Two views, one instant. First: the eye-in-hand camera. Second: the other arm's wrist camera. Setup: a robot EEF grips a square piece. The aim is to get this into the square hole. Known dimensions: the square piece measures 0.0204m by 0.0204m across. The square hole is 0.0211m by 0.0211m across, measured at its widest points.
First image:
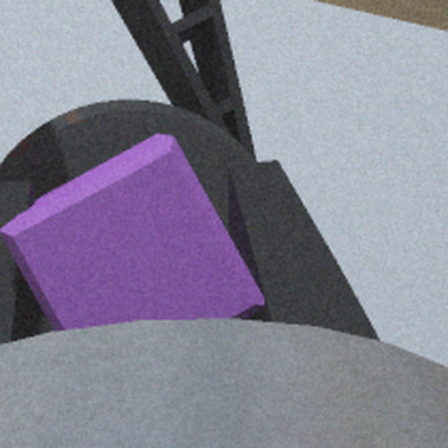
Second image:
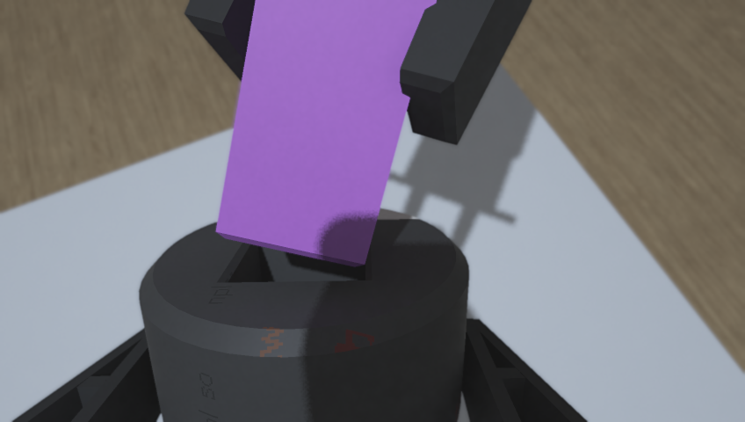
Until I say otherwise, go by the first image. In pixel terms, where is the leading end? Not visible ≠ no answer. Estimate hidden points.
(131, 220)
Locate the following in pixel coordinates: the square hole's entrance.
(140, 252)
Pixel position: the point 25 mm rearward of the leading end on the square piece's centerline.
(132, 238)
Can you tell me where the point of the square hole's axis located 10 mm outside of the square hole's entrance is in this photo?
(154, 249)
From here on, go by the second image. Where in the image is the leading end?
(298, 231)
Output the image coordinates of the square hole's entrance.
(304, 250)
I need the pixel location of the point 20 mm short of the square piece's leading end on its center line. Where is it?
(326, 105)
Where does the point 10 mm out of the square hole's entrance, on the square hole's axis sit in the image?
(300, 194)
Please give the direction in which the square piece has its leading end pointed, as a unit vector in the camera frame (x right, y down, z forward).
[-0.25, 0.93, 0.26]
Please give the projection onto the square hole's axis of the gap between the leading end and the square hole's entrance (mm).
5.6
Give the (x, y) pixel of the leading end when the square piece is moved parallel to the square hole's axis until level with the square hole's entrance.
(300, 263)
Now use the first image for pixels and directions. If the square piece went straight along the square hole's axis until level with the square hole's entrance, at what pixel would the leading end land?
(124, 223)
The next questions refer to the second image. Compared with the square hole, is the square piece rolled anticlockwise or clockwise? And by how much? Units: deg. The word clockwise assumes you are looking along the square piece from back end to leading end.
1 degree anticlockwise
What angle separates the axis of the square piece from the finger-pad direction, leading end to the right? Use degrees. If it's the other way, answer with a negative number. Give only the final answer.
0
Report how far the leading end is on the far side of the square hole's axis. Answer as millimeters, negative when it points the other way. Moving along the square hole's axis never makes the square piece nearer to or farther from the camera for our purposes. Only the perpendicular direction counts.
-5.4
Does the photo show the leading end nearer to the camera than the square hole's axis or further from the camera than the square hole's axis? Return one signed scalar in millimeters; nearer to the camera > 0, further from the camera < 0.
5.4
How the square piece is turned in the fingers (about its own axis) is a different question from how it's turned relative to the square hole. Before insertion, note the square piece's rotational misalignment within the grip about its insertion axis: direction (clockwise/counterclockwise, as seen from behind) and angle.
Counterclockwise, 24°
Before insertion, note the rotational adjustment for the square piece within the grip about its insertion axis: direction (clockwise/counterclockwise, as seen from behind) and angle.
Clockwise, 24°
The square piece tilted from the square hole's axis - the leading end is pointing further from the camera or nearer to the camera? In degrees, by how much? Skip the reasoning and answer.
0 degrees
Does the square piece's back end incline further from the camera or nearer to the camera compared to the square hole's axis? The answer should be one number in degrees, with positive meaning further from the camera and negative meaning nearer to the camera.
0
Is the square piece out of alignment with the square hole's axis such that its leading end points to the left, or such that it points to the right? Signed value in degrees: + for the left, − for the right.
15
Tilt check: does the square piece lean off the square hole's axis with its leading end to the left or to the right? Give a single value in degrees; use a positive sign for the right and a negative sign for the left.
-15
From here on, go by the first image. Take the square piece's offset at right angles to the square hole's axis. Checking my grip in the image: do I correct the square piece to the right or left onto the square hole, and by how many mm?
Right, 2.6 mm
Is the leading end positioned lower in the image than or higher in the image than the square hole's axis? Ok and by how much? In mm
4.8 mm higher
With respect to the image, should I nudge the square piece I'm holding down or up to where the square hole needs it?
down
